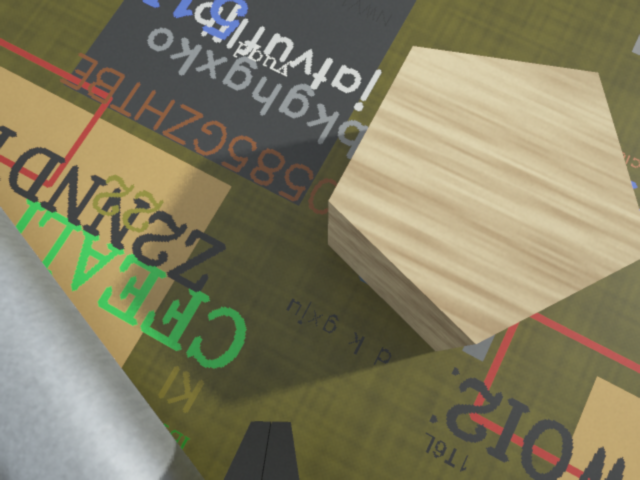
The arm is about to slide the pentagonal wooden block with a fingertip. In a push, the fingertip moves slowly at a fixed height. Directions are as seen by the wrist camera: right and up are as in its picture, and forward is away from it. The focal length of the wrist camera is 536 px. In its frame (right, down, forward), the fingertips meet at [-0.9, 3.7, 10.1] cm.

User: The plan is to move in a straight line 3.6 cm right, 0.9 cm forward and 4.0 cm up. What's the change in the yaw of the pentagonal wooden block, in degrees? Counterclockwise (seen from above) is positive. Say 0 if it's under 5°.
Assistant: 0

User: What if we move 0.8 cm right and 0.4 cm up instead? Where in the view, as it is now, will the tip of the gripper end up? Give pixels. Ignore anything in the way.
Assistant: [316, 412]

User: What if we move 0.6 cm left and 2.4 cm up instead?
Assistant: [238, 305]
